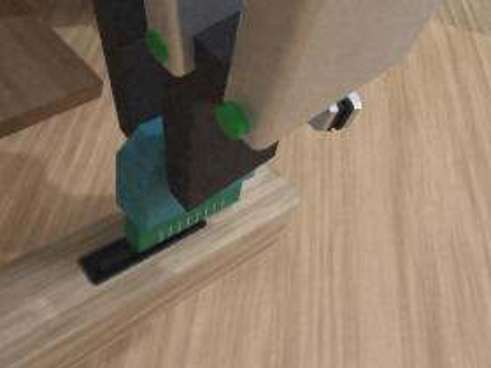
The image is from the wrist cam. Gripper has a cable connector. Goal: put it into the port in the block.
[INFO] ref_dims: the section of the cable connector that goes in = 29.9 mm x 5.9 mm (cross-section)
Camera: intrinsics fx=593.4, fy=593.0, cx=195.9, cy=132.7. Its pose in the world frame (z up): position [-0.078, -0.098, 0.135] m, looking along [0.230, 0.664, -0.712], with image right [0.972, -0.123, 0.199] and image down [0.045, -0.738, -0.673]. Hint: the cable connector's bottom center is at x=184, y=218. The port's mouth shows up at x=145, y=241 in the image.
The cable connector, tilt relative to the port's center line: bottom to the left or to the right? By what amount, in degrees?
7.4° right
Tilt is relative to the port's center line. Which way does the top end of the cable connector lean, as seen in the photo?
Left
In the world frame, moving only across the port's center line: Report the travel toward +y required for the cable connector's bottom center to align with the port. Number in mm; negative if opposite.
-4.7
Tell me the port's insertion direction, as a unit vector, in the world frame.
[0.00, 0.00, -1.00]
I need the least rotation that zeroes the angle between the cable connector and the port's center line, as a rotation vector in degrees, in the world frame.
[9, 5, 0]
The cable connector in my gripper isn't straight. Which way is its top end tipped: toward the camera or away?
Away from the camera.
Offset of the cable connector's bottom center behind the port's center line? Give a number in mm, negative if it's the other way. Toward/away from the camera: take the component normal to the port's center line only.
7.4
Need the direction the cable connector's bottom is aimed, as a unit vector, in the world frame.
[0.09, -0.15, -0.99]
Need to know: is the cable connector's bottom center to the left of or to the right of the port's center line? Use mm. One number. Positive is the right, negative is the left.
7.2
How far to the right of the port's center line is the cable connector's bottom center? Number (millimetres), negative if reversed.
7.2
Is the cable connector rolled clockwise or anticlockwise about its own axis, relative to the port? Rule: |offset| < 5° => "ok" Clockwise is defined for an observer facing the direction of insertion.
ok
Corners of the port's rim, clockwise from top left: x=79, y=260, x=188, y=204, x=205, y=224, x=94, y=283
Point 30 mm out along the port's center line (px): x=166, y=157
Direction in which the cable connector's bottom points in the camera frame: [-0.10, 0.78, 0.62]
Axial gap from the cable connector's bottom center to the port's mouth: 2.8 mm
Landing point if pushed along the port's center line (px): x=182, y=224
